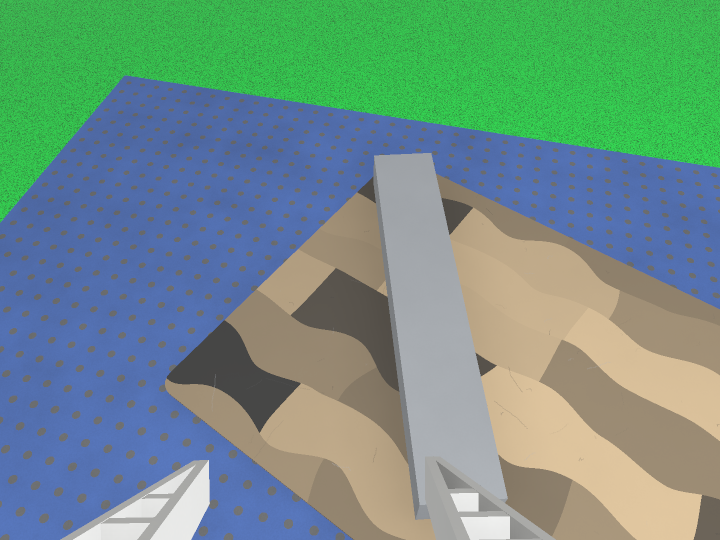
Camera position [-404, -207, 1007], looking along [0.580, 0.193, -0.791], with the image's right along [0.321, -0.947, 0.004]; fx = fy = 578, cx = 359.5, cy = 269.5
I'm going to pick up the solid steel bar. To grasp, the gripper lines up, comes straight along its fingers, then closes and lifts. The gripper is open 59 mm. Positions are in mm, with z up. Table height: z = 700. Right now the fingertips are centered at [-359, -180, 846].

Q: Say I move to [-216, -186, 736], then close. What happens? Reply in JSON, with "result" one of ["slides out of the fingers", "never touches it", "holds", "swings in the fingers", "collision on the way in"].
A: {"result": "never touches it"}

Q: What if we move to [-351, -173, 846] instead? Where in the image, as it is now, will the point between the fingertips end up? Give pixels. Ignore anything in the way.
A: [305, 445]

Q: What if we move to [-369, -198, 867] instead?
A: [367, 518]

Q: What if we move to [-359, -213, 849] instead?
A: [436, 519]

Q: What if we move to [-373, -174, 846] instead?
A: [275, 520]
